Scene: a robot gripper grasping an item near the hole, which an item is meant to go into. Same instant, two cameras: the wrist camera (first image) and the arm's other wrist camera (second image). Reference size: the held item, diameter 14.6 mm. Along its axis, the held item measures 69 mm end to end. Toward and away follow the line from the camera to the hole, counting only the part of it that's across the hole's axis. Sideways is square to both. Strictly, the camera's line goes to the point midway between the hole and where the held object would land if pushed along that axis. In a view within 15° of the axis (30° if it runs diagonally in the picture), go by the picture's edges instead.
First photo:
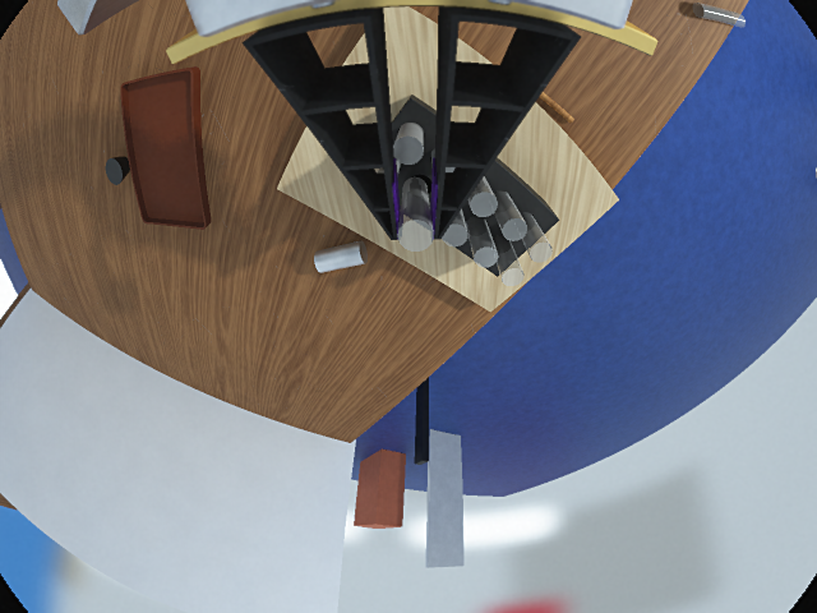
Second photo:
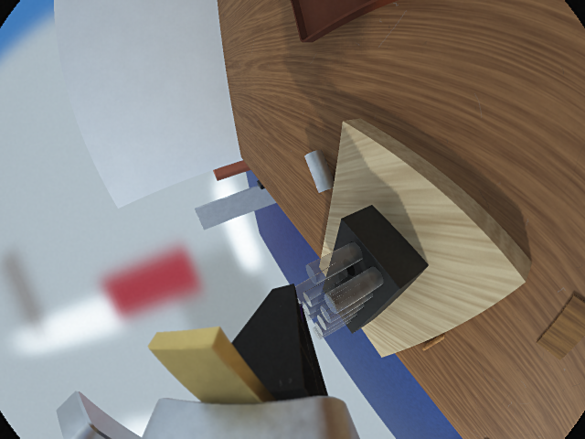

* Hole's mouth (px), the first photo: (420, 186)
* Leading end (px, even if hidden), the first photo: (415, 188)
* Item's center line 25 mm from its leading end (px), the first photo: (415, 201)
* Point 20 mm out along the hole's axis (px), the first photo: (419, 198)
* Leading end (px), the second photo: (342, 268)
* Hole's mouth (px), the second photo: (349, 267)
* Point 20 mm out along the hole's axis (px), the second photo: (328, 278)
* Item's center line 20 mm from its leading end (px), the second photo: (322, 281)
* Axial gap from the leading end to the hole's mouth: 7 mm
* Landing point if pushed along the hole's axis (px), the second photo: (349, 264)
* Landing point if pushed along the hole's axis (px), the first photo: (415, 184)
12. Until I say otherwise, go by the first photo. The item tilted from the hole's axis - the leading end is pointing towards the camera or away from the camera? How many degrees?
5.1° away
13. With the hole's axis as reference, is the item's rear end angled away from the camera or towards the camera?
Towards
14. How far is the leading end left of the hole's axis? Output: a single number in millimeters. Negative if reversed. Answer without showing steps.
3
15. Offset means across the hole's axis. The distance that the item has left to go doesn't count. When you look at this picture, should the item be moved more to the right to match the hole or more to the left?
right
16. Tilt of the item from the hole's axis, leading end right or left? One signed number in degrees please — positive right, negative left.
-1.2
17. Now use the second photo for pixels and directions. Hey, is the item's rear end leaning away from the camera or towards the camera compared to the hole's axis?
Towards
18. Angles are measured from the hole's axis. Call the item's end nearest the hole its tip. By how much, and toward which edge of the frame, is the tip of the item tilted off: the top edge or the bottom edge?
4.0° toward the top edge
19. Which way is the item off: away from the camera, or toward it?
toward
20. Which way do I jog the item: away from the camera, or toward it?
away
